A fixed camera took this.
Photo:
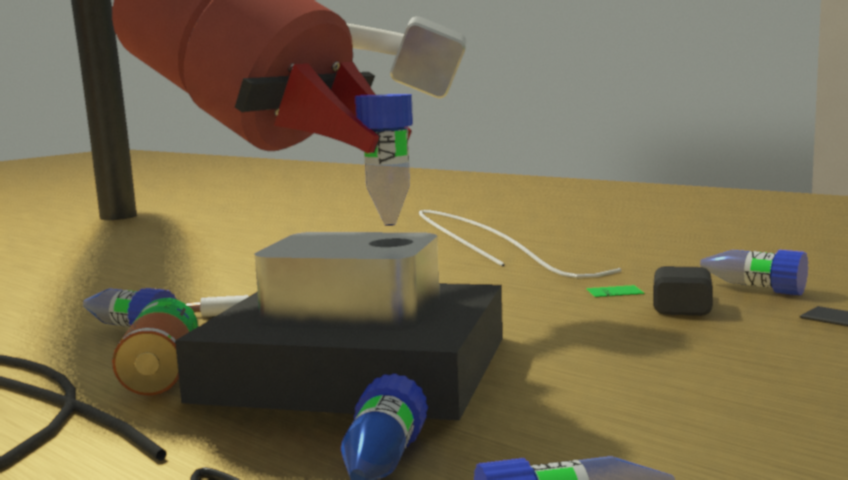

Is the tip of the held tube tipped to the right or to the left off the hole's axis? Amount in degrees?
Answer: 0°
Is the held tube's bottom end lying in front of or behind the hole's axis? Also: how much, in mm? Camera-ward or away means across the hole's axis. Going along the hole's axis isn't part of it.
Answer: Can't tell exactly from this view: probably between 4.0 mm in front and 7.0 mm behind. I'd look again from closer, or from another side.
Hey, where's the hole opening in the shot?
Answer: (390, 242)
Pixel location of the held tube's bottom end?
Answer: (390, 225)
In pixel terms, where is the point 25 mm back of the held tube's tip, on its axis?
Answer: (387, 175)
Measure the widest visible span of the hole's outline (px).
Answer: 45
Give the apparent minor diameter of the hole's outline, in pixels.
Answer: 9
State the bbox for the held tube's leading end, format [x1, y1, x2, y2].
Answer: [384, 224, 395, 226]
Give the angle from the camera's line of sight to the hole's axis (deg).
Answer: 79
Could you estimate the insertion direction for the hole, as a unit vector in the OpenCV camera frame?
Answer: [0.04, 0.98, 0.20]
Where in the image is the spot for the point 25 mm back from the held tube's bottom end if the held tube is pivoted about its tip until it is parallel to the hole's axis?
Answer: (387, 175)
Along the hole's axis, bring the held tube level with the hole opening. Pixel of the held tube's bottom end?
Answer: (390, 242)
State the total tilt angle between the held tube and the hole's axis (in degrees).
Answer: 0
